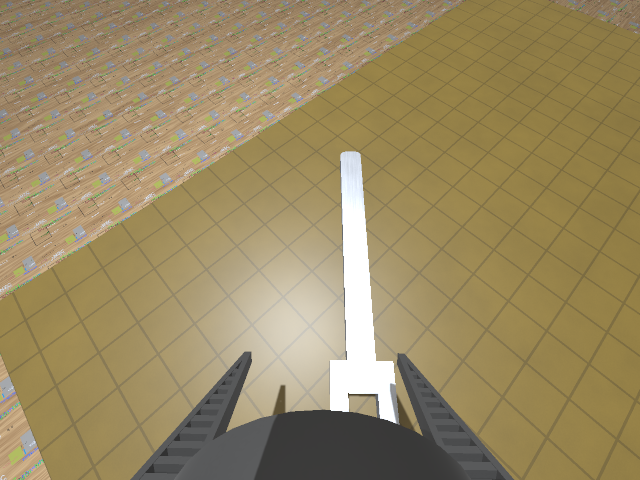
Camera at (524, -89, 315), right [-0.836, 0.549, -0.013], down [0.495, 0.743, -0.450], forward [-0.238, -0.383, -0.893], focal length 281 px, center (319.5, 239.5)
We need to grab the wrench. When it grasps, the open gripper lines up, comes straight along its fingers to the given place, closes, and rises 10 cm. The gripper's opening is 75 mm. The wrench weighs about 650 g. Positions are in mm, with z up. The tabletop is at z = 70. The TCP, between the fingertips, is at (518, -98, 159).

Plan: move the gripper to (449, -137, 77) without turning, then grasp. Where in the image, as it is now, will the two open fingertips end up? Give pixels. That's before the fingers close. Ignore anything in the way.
(322, 277) and (407, 278)

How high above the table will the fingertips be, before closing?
7 mm

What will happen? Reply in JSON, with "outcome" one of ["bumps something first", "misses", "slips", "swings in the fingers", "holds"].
{"outcome": "holds"}
